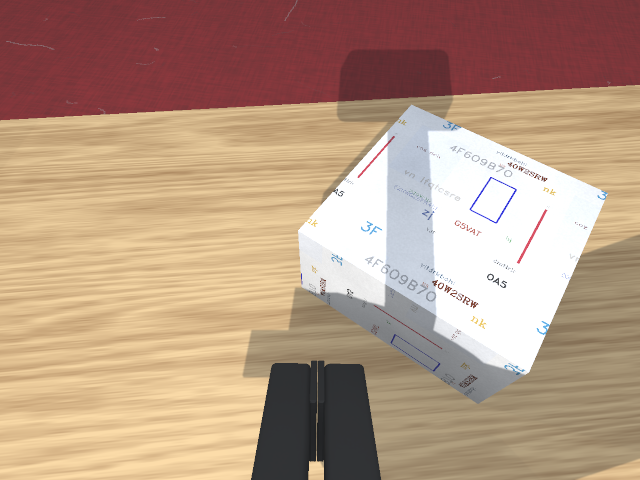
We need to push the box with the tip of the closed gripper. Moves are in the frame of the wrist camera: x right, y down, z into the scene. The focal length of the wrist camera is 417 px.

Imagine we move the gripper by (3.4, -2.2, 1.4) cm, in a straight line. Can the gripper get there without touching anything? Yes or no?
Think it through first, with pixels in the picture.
Path of the gripper's tip: (317, 388) to (411, 313)
Height above the table: 2.9 cm to 2.9 cm
After 2.6 cm, a finger hits the box at (422, 318).
Answer: No

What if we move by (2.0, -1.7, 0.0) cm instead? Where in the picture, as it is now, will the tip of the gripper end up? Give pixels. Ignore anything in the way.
(380, 335)

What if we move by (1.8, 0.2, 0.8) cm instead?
(369, 386)

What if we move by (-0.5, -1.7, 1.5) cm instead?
(303, 326)

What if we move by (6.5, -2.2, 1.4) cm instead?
(499, 312)

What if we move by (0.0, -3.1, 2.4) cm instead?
(317, 283)
